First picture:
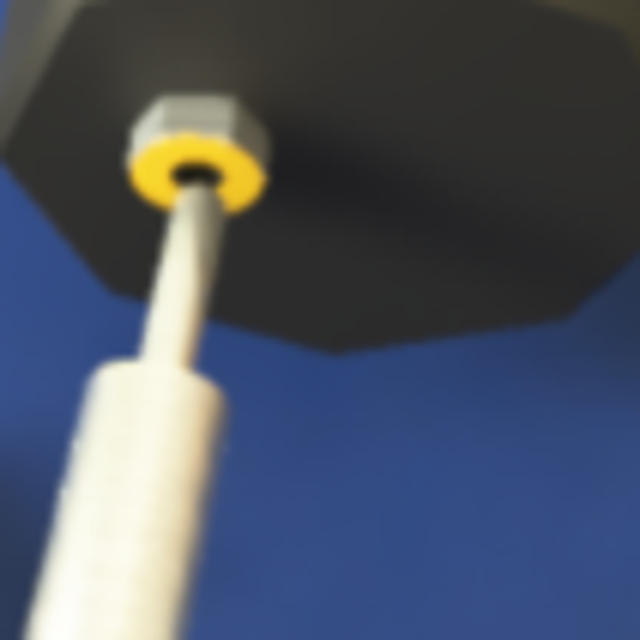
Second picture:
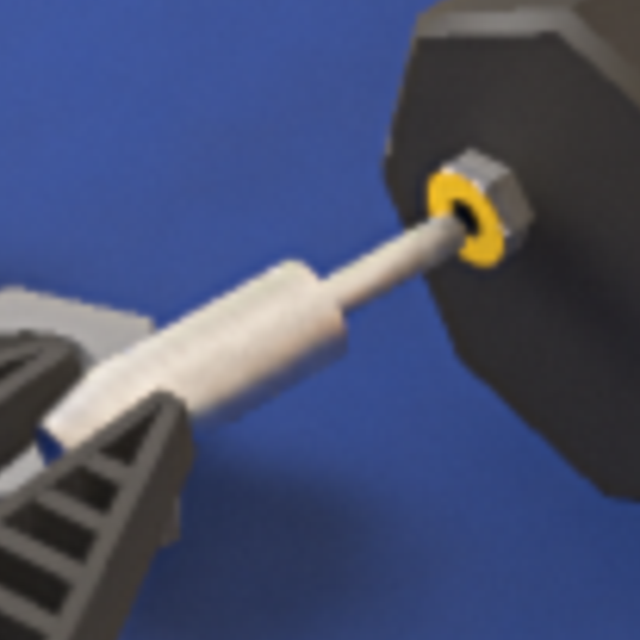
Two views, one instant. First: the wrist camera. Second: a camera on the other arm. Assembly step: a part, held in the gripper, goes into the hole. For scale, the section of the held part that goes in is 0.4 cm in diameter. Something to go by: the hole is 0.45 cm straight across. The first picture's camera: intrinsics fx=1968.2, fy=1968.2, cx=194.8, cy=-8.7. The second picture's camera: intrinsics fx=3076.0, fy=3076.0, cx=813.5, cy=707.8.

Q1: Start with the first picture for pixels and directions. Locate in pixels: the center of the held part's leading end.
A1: (203, 195)
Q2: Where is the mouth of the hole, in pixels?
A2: (196, 176)
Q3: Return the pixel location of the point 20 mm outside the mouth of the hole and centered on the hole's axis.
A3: (171, 404)
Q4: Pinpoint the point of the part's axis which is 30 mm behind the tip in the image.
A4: (125, 558)
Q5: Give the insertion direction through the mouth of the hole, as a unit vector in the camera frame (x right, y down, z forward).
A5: [0.09, -0.75, 0.65]
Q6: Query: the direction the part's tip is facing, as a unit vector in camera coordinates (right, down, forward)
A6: [0.18, -0.75, 0.64]
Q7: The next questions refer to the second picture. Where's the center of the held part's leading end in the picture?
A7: (457, 229)
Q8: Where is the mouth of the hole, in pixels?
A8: (465, 218)
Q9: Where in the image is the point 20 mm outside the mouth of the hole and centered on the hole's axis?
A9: (318, 316)
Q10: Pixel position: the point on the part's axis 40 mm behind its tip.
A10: (123, 418)
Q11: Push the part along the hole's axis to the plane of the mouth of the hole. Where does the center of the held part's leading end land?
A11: (470, 220)
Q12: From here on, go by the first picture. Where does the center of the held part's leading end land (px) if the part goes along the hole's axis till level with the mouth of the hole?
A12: (205, 176)
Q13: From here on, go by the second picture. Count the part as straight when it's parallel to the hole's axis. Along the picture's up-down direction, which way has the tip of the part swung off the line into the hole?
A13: Downward
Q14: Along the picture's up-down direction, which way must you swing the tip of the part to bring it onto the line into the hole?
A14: Upward
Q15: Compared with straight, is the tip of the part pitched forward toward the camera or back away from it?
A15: The tip is pitched forward toward the camera.
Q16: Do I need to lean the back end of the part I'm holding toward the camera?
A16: Yes.
